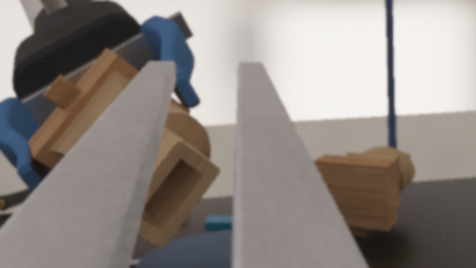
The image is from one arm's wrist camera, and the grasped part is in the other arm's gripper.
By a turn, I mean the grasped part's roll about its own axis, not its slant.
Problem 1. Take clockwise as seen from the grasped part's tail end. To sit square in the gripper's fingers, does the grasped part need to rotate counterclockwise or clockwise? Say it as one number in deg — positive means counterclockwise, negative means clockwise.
20
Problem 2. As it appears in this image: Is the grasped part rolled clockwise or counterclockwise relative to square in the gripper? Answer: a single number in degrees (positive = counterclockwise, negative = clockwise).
20
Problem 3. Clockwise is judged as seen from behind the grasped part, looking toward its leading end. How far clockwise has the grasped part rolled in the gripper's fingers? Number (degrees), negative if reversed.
20
